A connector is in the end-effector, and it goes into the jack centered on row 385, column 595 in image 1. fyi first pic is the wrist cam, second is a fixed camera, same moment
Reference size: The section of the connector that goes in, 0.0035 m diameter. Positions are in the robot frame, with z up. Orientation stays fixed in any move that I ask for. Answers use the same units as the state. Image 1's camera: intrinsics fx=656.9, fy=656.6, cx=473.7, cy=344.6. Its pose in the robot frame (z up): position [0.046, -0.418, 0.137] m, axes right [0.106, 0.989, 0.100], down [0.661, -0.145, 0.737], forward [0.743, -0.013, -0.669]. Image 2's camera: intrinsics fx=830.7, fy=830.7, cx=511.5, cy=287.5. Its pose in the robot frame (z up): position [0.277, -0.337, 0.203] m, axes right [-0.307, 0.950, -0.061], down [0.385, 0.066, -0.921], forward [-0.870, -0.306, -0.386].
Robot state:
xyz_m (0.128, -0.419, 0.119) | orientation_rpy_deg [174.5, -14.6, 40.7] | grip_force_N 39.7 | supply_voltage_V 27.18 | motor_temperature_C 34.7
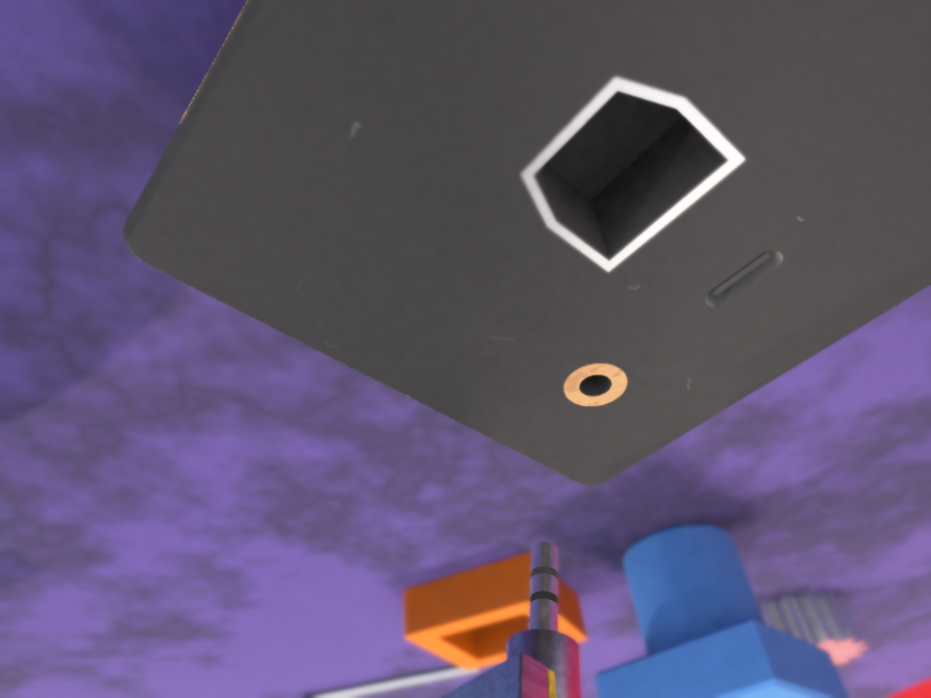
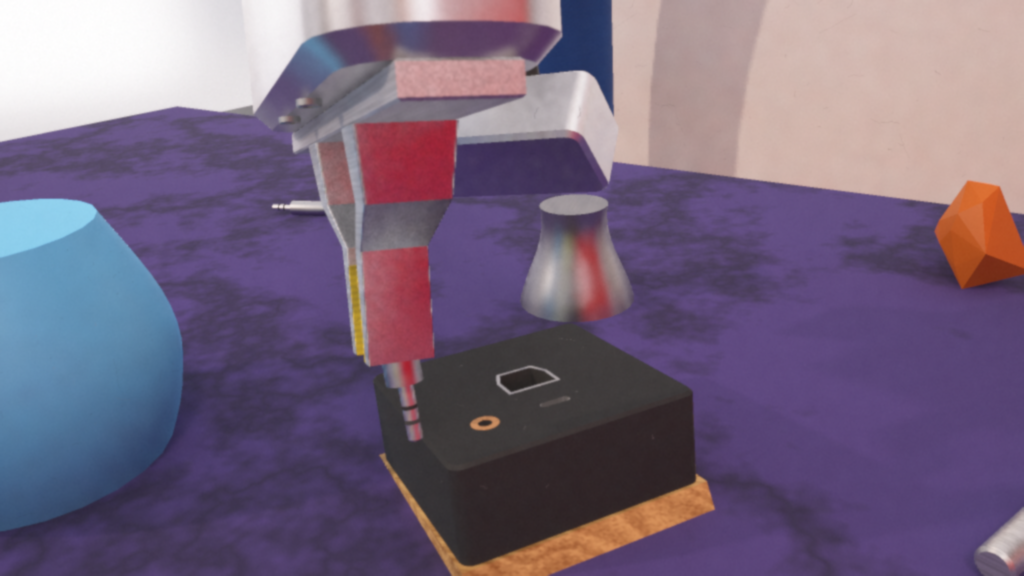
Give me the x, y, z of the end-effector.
(0.128, -0.419, 0.119)

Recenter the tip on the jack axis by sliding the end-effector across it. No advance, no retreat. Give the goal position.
(0.105, -0.411, 0.118)

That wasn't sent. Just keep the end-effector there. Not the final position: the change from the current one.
(0.000, 0.000, 0.000)
